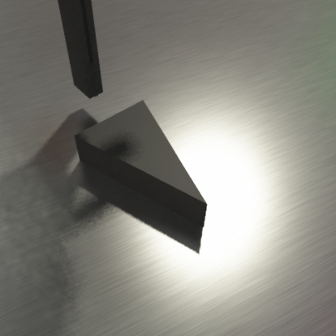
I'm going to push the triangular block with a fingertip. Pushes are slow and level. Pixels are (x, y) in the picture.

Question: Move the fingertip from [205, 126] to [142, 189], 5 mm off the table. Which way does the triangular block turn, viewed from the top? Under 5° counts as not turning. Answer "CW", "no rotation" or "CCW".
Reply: CW
